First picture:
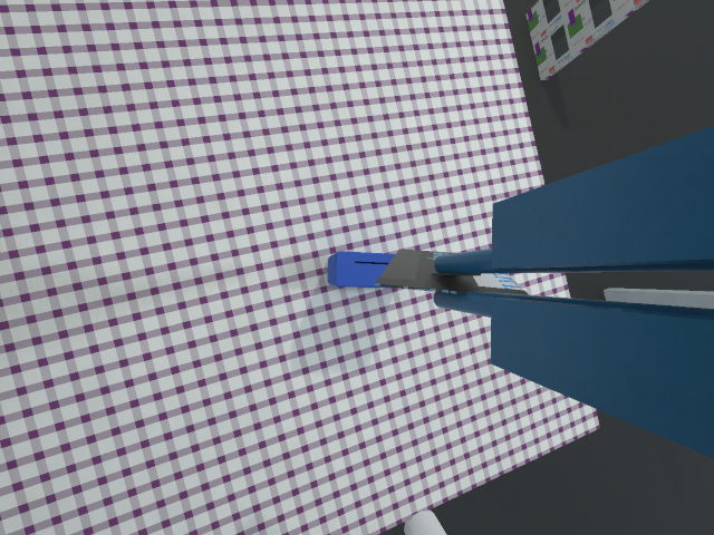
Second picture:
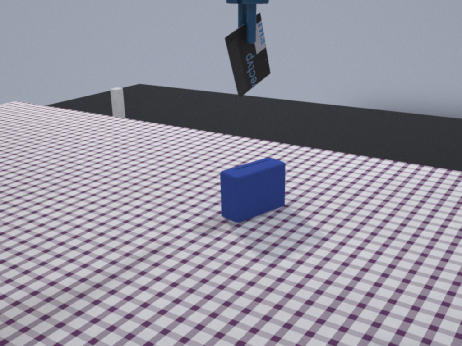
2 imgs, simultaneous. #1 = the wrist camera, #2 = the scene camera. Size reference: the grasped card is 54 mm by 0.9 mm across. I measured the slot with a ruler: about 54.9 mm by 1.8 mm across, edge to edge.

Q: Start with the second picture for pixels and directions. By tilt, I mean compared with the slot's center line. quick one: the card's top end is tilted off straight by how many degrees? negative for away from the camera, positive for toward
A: +29.8°
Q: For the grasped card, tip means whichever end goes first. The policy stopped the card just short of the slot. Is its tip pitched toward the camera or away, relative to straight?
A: Its tip is pitched away from the camera.
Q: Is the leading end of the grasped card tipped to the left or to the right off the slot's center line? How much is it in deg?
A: 8.7° right
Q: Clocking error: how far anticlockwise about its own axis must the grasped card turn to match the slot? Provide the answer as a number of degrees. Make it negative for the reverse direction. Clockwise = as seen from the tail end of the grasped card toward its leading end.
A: 0.0
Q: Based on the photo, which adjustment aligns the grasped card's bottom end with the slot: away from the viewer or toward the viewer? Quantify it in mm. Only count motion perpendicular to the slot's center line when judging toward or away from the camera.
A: 7.7 mm toward
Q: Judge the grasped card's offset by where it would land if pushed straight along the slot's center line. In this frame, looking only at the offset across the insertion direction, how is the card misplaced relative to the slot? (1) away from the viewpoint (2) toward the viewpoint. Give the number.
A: 1
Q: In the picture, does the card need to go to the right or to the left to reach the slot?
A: It needs to go to the left.
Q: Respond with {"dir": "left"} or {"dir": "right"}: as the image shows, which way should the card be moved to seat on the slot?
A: {"dir": "left"}
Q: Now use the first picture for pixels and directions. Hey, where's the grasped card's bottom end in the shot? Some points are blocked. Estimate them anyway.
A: [441, 252]
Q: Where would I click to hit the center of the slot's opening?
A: [382, 263]
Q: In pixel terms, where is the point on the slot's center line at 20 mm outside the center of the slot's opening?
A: [388, 262]
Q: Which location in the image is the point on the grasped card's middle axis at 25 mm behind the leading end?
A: [442, 259]
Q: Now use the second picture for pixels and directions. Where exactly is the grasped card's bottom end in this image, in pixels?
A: [254, 85]
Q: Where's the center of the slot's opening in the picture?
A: [252, 164]
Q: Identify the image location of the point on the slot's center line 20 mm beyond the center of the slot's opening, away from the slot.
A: [251, 149]
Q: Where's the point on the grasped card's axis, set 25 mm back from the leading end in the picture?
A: [251, 69]
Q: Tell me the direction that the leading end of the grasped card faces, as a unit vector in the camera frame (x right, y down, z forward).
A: [0.19, 0.64, 0.75]
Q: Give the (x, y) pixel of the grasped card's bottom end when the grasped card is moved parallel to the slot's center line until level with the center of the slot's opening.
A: [255, 162]
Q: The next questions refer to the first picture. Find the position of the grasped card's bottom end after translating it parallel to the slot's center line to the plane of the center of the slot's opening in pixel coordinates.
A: [390, 260]
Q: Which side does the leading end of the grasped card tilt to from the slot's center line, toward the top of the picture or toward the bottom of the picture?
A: up
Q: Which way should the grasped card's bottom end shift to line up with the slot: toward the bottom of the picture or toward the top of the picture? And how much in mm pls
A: 1.2 mm down
